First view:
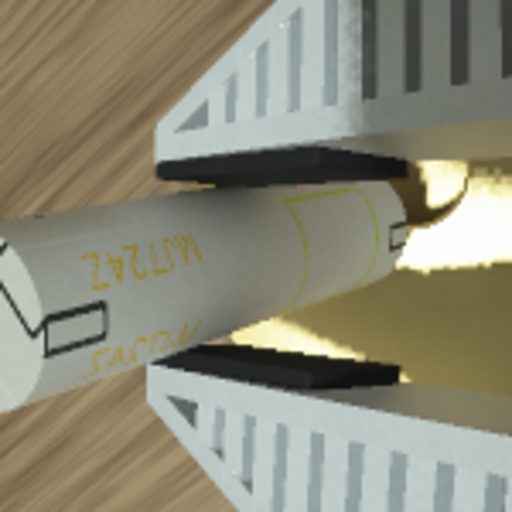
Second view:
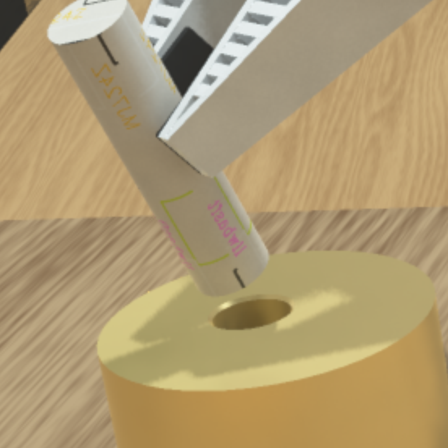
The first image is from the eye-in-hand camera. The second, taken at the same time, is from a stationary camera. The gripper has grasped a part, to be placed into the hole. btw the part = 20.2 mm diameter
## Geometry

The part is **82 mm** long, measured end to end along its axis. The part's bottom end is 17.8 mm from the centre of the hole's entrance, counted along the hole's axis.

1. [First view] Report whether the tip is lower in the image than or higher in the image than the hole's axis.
lower
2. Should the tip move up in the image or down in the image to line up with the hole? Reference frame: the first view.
up
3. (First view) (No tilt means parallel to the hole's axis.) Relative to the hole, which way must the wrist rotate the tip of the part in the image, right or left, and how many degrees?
Left, 21 degrees
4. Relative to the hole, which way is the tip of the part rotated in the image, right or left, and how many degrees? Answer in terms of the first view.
Right, 21 degrees
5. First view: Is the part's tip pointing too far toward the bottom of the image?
No
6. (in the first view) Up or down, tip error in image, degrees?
Up 6°
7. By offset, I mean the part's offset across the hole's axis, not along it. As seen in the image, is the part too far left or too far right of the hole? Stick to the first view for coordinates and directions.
Too far left
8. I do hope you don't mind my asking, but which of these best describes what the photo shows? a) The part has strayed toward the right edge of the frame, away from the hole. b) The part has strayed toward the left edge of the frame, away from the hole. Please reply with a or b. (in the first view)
b
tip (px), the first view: (353, 226)
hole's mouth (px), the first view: (409, 169)
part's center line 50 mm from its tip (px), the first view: (169, 272)
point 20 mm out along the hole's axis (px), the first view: (400, 164)
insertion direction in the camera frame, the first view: [0.32, -0.06, 0.95]
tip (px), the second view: (232, 268)
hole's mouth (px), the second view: (251, 311)
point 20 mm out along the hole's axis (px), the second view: (238, 241)
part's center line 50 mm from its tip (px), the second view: (146, 120)
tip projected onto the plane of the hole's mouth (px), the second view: (243, 332)
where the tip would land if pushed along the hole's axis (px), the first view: (366, 224)
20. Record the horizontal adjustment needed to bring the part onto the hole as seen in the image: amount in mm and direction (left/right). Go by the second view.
2.9 mm right
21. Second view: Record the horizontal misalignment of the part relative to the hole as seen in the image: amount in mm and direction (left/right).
2.9 mm left
